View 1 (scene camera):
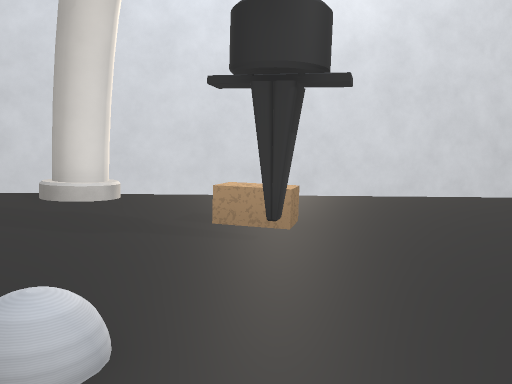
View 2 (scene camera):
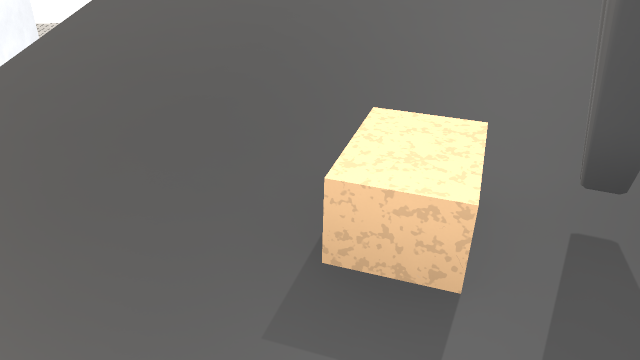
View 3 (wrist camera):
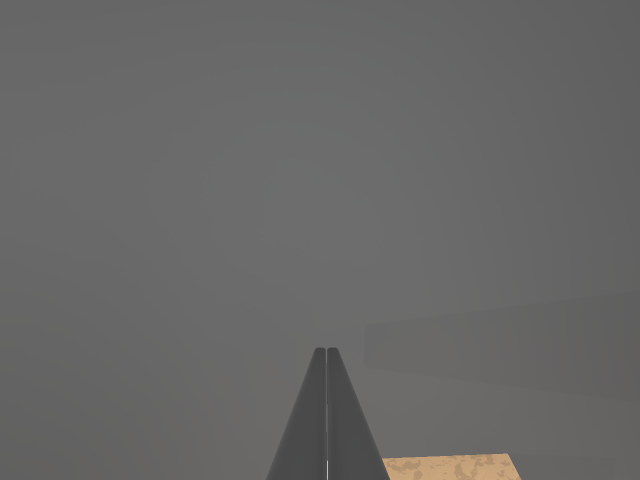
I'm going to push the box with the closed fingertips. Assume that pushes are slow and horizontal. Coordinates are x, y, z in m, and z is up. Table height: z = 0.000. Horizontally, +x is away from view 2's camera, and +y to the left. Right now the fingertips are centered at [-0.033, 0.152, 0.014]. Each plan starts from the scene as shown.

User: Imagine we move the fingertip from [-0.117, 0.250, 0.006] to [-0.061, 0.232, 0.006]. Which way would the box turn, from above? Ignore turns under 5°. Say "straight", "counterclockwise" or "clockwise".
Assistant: straight

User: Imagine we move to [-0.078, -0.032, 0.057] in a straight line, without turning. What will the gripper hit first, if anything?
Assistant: Nothing

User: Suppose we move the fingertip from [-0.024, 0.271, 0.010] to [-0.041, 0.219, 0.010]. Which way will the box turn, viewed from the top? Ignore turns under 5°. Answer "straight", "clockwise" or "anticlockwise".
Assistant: straight

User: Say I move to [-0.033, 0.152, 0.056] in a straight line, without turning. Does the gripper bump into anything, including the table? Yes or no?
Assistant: No

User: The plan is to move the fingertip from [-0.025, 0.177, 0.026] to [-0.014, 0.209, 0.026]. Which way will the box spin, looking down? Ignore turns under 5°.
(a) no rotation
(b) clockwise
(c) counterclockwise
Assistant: c

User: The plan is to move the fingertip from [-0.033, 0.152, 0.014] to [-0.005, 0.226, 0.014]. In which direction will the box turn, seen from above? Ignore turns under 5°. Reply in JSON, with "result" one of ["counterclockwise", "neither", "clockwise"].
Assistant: {"result": "counterclockwise"}

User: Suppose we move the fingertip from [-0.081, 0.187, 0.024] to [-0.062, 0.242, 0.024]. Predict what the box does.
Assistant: It slides, and turns clockwise by about 45° (seen from above).

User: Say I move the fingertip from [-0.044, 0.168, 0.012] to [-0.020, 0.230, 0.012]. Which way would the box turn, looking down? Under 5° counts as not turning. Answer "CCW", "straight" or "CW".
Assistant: CCW
